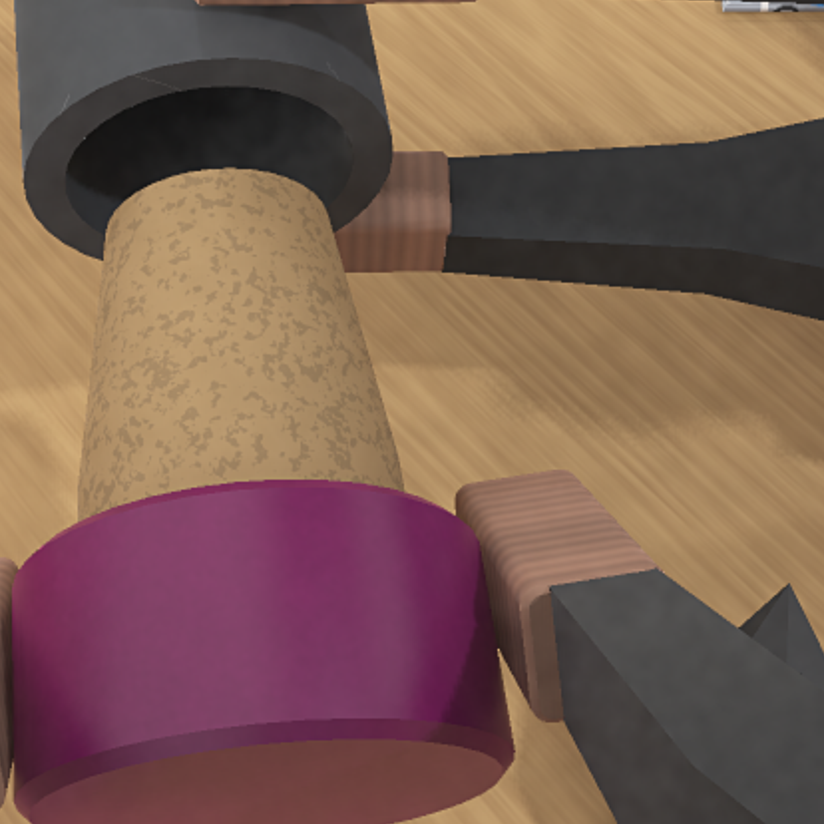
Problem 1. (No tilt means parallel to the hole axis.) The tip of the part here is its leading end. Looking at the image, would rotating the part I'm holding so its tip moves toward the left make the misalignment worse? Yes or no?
No

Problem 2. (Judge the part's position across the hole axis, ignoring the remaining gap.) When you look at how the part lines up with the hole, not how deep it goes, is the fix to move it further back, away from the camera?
Yes

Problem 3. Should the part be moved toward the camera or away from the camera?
away from the camera

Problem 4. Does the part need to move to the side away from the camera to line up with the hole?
Yes
